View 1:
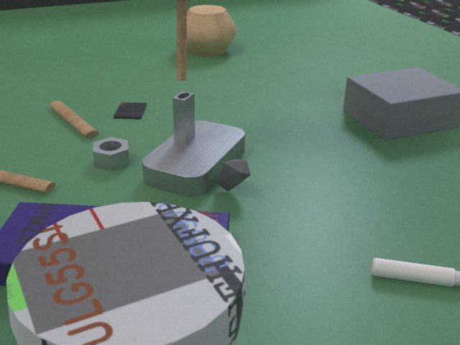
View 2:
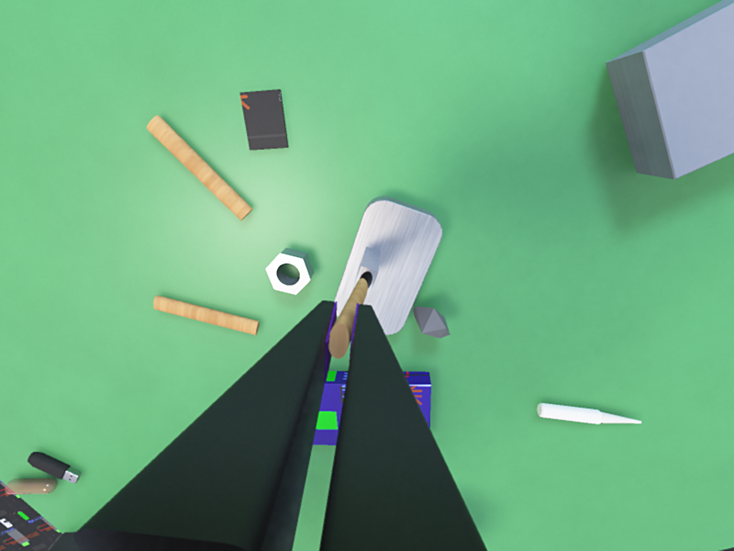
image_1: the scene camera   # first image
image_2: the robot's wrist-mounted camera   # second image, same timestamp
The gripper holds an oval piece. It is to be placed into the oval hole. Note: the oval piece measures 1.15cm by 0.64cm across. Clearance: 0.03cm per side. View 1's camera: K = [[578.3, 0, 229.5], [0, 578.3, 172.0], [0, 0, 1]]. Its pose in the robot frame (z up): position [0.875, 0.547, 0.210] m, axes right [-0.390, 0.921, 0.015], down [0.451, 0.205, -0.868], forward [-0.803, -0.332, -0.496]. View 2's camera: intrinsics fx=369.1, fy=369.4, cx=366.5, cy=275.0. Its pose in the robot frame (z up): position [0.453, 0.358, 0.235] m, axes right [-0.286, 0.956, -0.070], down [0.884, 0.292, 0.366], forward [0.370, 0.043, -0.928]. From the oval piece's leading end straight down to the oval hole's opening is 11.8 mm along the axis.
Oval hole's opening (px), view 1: [183, 95]
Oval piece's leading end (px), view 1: [181, 79]
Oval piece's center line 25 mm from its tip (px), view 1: [181, 44]
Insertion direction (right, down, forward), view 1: [-0.02, 0.87, 0.50]
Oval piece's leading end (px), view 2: [361, 289]
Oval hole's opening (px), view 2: [365, 281]
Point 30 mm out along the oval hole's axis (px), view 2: [360, 305]
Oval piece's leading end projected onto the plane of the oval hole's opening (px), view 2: [363, 280]
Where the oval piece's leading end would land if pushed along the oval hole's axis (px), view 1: [182, 95]
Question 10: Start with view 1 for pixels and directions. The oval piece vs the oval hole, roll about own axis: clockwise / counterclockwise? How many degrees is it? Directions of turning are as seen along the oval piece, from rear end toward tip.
14 degrees counterclockwise
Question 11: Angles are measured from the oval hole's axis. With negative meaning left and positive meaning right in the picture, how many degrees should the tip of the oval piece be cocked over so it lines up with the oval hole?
2°
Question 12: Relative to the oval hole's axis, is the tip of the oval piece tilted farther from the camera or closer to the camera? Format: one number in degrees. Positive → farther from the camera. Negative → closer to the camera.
-11
